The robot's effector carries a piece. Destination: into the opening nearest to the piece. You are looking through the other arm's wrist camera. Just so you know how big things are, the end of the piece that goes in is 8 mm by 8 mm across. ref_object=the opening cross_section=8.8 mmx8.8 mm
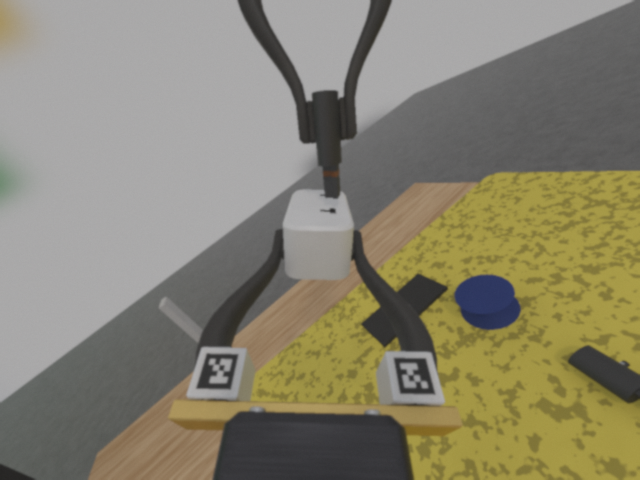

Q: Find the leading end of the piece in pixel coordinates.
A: [332, 197]

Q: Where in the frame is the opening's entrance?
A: [327, 210]

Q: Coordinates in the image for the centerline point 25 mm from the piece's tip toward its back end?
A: [329, 149]

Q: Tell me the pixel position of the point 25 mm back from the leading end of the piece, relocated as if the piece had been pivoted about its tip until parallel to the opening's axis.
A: [334, 149]

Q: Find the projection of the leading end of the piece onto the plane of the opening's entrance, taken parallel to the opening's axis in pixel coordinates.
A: [331, 208]

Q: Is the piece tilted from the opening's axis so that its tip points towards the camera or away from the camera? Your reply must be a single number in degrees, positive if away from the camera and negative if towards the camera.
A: -2.3

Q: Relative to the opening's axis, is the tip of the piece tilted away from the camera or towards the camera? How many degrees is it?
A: Towards, 2.3°

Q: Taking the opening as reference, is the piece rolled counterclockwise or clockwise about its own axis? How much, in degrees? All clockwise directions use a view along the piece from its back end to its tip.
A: Can't tell exactly from this view: probably between 37.0° clockwise and 4.0° clockwise. A closer look or another angle would help.

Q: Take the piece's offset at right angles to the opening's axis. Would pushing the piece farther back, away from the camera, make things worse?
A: Yes
